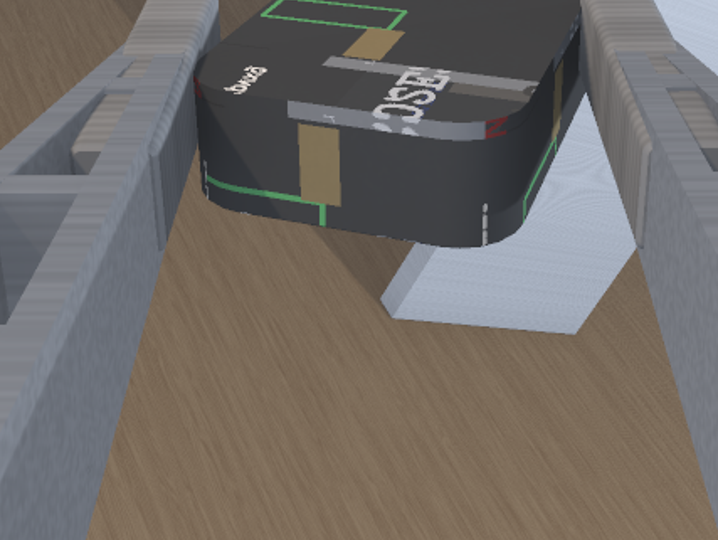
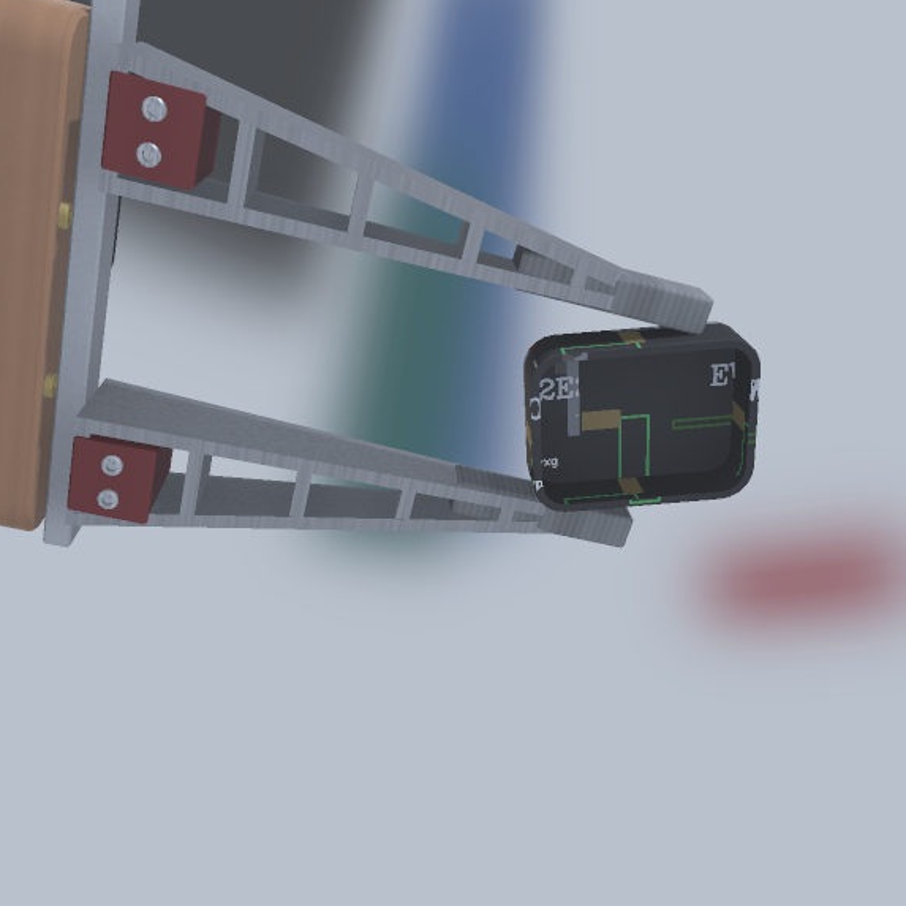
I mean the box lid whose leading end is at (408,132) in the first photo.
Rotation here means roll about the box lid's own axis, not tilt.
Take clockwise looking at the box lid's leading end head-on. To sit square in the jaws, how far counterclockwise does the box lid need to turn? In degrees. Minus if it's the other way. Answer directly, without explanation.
-19
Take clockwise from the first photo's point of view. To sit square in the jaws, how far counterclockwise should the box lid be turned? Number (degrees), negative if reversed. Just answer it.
19
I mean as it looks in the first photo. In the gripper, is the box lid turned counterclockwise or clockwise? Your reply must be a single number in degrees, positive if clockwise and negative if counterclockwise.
19
